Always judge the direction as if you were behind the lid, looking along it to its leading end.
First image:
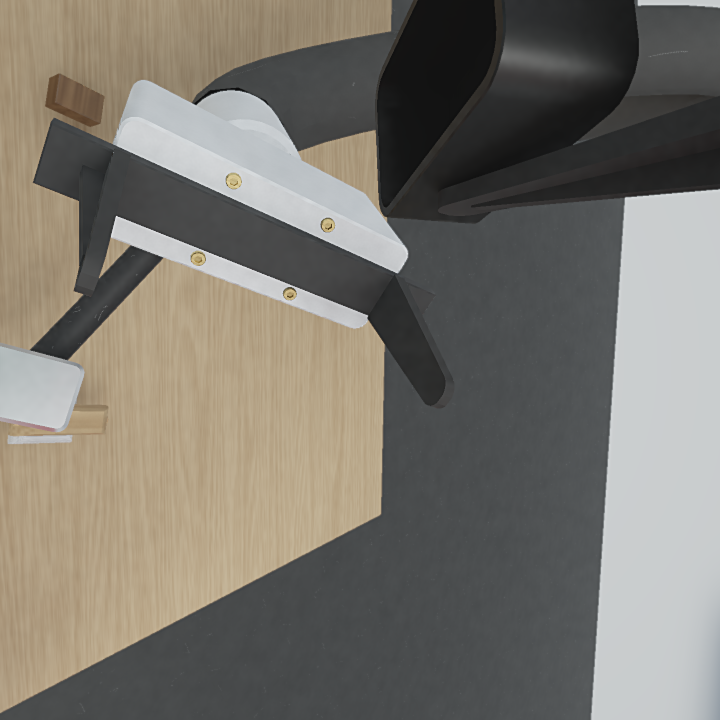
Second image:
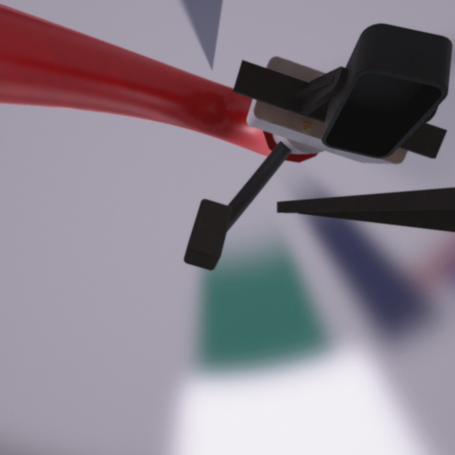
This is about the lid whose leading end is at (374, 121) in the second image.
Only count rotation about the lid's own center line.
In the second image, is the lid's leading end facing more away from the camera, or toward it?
toward

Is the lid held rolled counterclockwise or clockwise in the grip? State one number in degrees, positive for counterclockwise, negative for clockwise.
-8
